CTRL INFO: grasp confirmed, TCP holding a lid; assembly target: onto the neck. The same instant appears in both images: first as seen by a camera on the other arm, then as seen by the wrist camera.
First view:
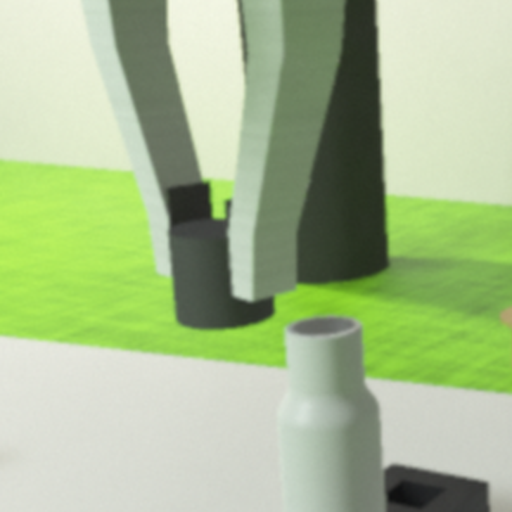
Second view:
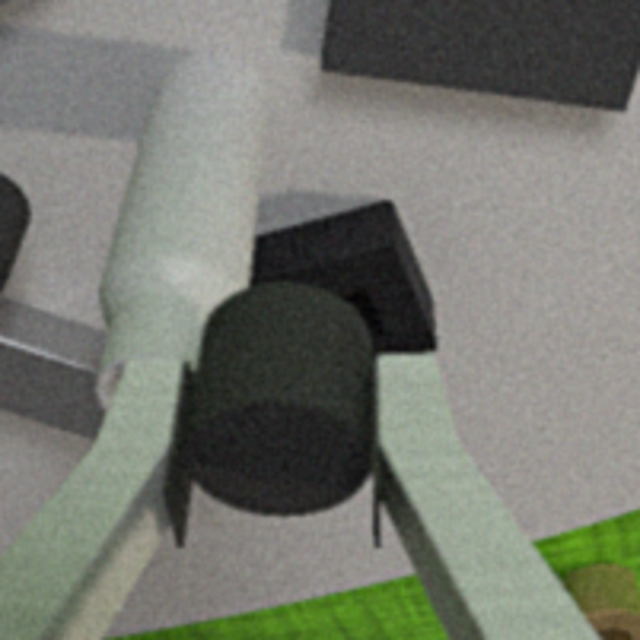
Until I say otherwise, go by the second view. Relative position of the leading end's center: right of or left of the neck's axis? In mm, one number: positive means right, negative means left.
18.5
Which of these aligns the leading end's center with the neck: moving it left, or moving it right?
left
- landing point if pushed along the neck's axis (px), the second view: (285, 336)
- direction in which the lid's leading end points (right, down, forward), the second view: [0.05, -0.53, 0.84]
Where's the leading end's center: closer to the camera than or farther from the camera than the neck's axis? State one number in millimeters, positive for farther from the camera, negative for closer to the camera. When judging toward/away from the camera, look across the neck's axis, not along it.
-17.5
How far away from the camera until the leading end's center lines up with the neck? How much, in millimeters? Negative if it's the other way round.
17.5
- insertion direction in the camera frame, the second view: [0.05, -0.53, 0.84]
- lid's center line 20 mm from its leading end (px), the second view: (278, 448)
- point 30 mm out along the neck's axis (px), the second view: (125, 555)
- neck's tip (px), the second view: (154, 398)
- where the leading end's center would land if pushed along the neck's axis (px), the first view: (226, 321)
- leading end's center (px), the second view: (285, 343)
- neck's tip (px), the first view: (323, 326)
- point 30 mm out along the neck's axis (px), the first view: (316, 205)
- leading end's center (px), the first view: (226, 316)
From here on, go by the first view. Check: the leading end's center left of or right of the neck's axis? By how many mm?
left, 23.4 mm
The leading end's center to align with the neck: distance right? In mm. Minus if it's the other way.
23.4
